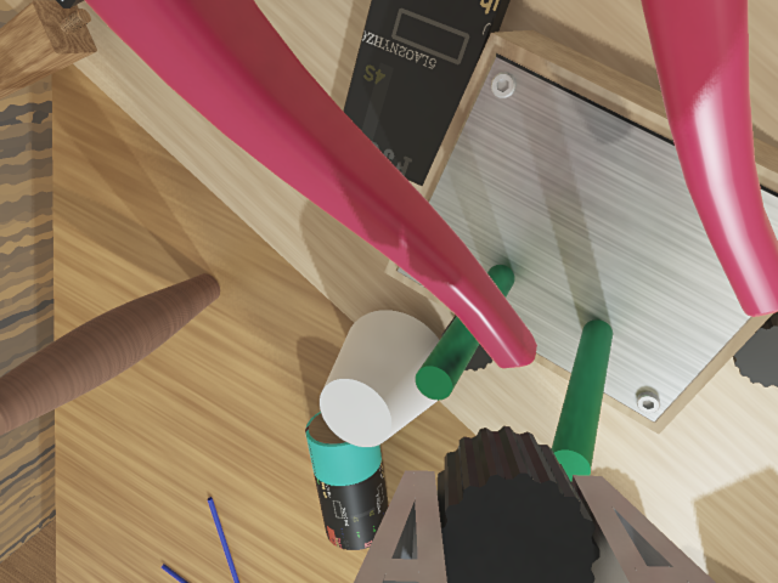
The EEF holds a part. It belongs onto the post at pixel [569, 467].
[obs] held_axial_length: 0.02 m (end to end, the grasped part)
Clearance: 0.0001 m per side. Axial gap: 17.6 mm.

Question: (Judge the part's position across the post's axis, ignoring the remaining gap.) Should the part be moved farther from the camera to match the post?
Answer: Yes

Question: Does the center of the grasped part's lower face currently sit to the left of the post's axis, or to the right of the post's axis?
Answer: left

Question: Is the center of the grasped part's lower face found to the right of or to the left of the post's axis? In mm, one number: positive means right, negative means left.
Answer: -10.1

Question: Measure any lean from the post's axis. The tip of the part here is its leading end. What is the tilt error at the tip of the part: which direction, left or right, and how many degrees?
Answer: Left, 14.5°

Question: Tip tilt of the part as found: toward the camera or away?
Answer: As found, the tip is tilted 22.9° away from the camera.

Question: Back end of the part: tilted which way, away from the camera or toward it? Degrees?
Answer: Toward the camera, 22.9°
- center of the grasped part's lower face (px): (501, 488)
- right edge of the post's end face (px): (590, 474)
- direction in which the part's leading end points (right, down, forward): [0.09, -0.08, 0.99]
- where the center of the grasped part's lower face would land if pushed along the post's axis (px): (522, 427)
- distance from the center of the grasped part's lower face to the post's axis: 11.6 mm
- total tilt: 26.9°
